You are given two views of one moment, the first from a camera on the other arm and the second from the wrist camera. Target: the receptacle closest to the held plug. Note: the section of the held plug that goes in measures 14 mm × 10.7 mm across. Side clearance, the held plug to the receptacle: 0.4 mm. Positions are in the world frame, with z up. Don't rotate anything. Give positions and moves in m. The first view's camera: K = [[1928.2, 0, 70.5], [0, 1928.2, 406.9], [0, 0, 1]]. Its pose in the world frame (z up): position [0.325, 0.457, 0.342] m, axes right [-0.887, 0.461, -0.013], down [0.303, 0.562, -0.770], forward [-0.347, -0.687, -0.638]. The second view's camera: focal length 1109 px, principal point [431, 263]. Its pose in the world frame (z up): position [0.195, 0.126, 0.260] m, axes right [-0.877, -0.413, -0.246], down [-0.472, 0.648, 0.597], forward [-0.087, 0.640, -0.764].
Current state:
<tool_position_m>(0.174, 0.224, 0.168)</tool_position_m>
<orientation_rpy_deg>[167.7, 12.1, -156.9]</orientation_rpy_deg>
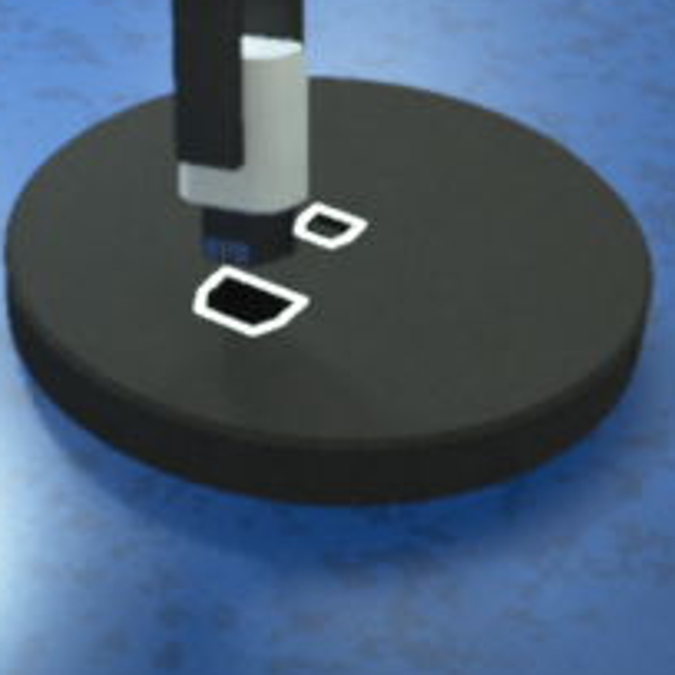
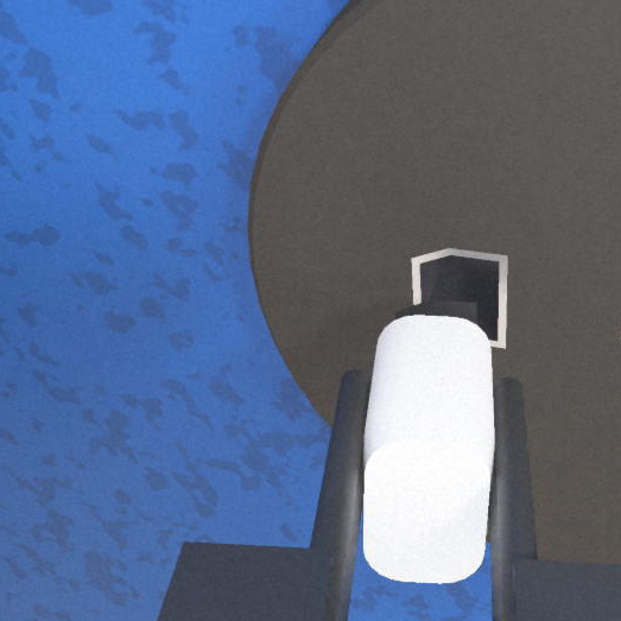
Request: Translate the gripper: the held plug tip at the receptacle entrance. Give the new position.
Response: (0.173, 0.224, 0.157)

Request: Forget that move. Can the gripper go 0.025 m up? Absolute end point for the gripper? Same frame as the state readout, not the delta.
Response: (0.174, 0.224, 0.193)
